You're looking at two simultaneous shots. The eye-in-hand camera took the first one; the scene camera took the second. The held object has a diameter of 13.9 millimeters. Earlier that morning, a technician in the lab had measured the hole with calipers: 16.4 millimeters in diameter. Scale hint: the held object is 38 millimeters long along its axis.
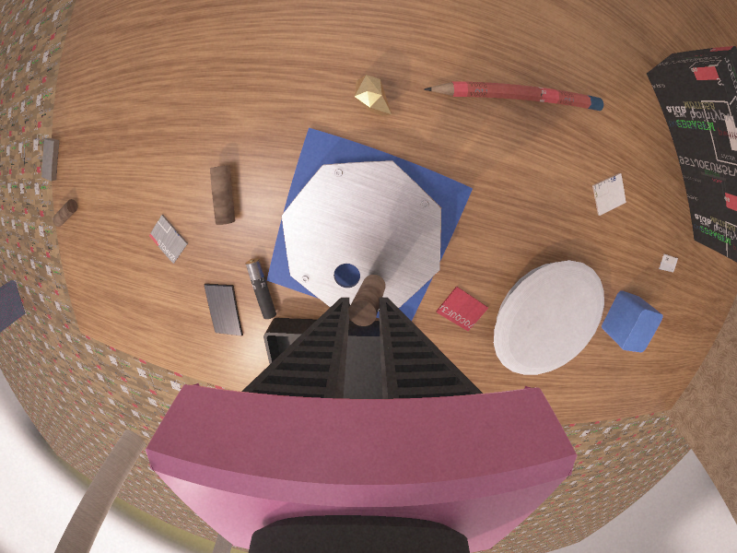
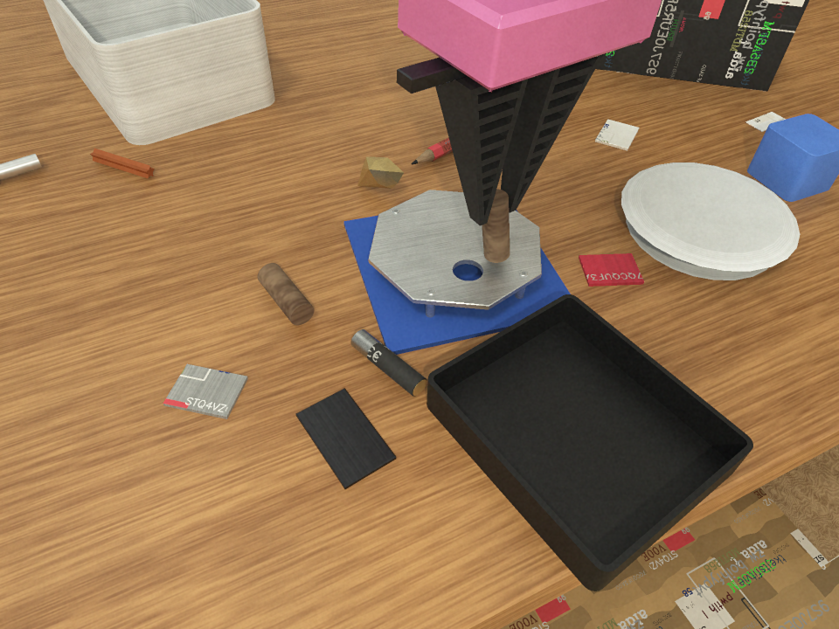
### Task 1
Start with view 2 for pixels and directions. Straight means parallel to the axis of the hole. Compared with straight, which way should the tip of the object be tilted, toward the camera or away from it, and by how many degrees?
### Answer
Toward the camera, 3.0°
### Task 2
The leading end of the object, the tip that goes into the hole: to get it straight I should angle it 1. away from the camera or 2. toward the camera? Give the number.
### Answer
2
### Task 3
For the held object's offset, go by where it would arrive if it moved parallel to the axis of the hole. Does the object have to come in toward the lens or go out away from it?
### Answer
in
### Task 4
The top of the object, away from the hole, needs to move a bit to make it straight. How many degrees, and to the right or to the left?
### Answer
8.3° to the right
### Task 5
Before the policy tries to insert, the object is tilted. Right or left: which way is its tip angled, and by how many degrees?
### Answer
Right, 8.3 degrees
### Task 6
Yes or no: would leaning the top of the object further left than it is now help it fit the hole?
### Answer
no
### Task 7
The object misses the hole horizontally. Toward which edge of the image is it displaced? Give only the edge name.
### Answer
right
